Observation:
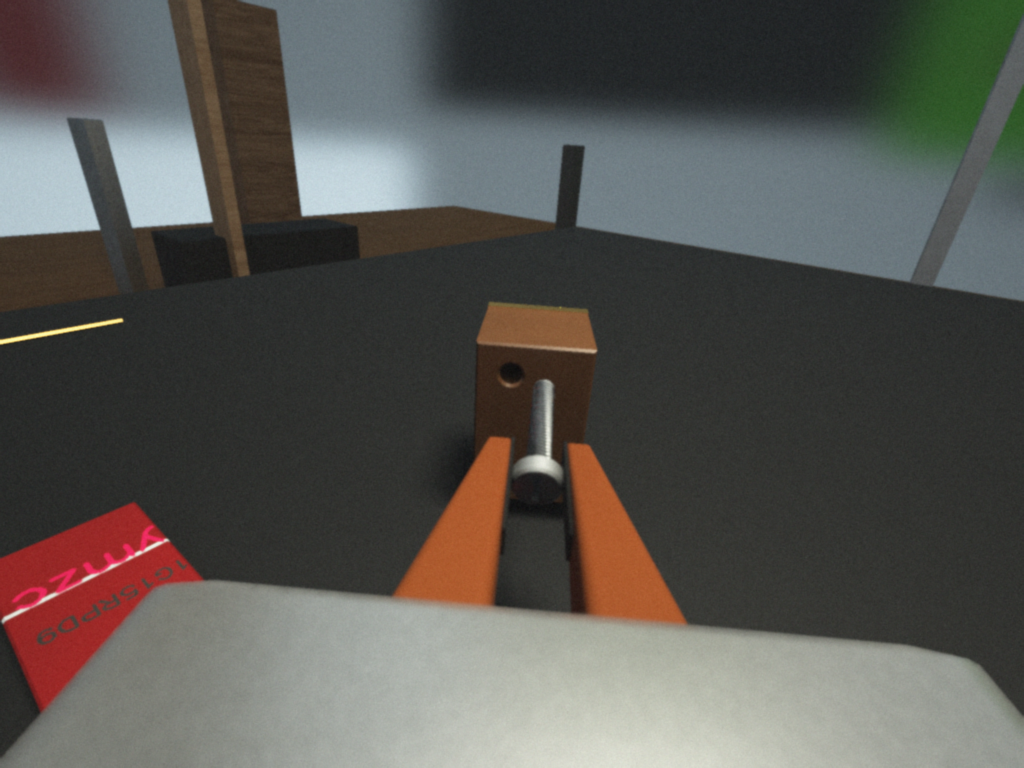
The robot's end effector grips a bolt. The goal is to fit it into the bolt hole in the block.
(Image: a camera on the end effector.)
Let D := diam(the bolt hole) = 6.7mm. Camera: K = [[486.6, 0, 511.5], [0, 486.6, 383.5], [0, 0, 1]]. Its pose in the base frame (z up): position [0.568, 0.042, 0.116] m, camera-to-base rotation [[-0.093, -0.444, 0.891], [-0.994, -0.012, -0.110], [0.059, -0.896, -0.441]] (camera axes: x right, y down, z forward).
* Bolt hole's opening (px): (511, 375)
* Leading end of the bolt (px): (544, 388)
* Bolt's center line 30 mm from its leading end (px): (538, 463)
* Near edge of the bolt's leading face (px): (544, 379)
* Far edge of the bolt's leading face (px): (543, 396)
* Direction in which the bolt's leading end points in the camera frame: [0.10, -0.56, 0.82]
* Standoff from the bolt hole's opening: 10 mm
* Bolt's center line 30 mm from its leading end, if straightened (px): (543, 448)
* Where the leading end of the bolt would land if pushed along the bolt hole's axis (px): (544, 372)
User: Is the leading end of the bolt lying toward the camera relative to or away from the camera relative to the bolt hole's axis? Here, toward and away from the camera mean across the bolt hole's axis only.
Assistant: Toward
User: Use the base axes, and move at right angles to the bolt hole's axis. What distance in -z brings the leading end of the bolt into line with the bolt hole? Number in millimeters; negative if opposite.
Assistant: 2
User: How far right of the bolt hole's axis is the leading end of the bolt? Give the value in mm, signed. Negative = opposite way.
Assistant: 10
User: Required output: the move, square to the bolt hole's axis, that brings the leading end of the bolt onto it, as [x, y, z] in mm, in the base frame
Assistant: [1.5, 9.6, -1.6]
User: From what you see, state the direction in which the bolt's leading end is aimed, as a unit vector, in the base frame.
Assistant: [0.97, -0.18, 0.15]
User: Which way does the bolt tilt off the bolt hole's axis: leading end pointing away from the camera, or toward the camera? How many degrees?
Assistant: Toward, 9 degrees
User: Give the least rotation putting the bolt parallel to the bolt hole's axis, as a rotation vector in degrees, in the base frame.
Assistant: [1, 9, 2]
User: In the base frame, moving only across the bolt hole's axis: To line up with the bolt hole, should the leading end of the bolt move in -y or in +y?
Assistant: +y
